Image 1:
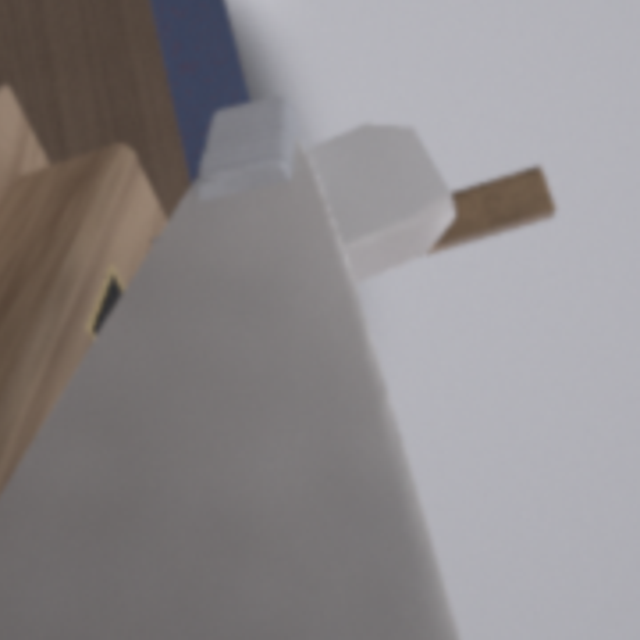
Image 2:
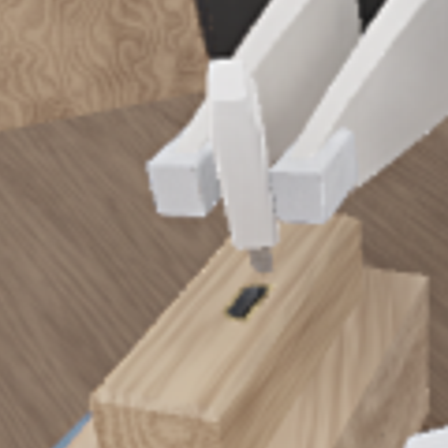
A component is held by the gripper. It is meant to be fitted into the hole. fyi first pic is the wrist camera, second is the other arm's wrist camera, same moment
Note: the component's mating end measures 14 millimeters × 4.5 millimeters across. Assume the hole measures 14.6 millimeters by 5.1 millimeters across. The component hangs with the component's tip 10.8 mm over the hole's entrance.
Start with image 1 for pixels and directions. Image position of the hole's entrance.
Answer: (110, 313)

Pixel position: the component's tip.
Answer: (165, 284)

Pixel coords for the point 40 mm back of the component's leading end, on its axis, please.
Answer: (426, 173)

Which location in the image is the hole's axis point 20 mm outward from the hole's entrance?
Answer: (236, 274)

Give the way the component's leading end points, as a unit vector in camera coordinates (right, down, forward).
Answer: [-0.92, 0.39, -0.02]

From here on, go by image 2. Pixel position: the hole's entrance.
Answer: (246, 301)

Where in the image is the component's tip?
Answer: (260, 253)

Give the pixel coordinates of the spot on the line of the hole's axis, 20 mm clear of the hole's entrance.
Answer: (236, 217)

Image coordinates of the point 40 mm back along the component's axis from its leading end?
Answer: (228, 84)

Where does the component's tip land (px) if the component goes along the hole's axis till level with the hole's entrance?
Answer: (265, 297)

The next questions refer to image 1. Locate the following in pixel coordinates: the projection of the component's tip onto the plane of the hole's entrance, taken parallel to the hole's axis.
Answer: (95, 306)

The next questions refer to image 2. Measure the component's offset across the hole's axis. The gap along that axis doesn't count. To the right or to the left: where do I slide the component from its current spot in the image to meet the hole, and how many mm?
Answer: To the left, 4.2 mm

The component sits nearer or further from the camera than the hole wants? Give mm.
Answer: Further, 1.2 mm.

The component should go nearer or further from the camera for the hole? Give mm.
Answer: Nearer, 1.2 mm.

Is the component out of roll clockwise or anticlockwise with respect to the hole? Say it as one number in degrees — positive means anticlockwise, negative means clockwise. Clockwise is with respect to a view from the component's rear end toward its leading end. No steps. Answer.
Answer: 24

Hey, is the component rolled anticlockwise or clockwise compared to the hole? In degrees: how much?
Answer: anticlockwise, 24 degrees

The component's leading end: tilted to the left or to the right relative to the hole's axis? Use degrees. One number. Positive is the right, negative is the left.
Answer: 4

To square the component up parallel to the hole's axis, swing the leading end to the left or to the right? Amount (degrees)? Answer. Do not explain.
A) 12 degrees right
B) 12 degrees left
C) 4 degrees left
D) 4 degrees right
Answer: C

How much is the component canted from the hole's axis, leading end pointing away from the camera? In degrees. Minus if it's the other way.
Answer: 10

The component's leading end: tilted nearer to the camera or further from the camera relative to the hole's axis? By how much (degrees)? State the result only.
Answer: further, 10 degrees
